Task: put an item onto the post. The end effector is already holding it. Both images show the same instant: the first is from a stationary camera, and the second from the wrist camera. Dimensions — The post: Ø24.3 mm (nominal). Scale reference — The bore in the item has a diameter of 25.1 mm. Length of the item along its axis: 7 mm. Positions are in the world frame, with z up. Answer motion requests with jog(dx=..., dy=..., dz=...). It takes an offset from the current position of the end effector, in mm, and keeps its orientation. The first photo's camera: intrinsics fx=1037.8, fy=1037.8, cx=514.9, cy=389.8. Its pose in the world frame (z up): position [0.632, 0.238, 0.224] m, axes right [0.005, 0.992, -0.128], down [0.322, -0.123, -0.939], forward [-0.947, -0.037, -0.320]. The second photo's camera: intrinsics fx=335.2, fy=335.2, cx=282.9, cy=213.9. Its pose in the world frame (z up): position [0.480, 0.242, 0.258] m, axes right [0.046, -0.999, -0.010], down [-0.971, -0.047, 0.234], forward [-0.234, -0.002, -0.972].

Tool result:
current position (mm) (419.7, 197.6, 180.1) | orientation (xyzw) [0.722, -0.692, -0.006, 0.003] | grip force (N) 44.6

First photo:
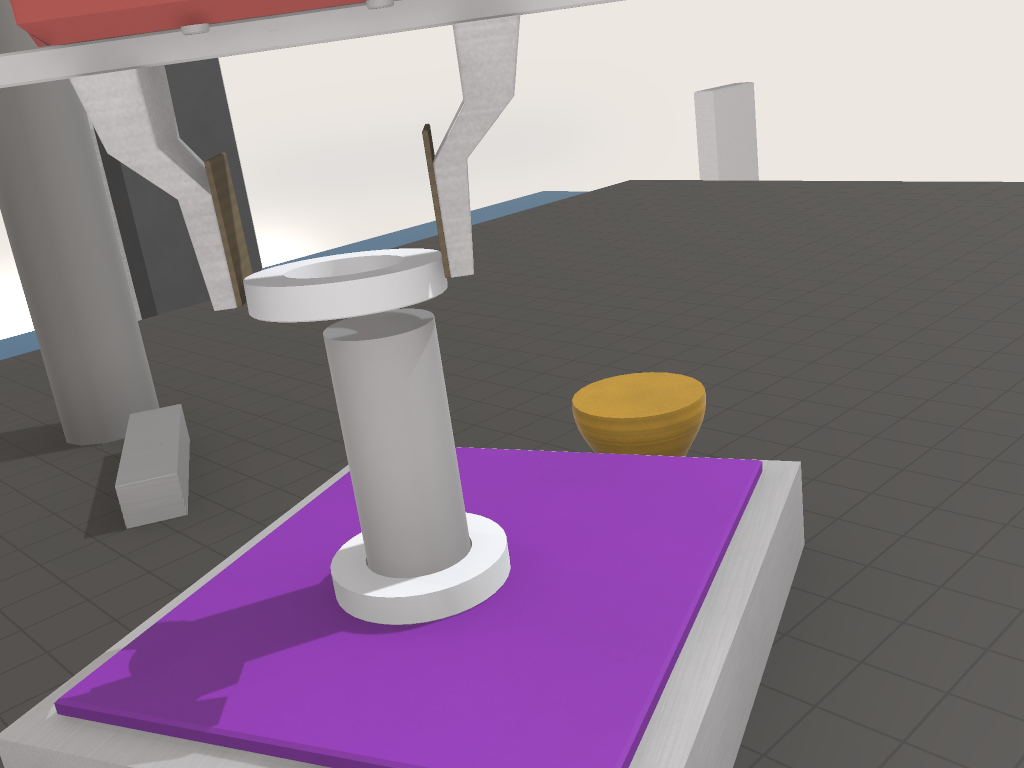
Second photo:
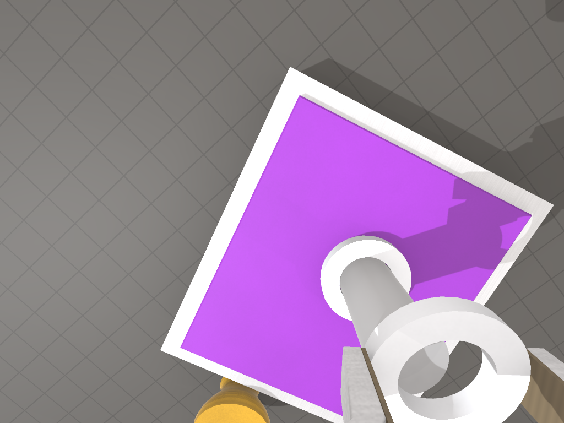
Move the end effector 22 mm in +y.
jog(dx=0.0, dy=22.0, dz=0.0)
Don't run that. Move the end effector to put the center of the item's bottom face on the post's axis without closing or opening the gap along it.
jog(dx=-5.6, dy=4.2, dz=0.0)
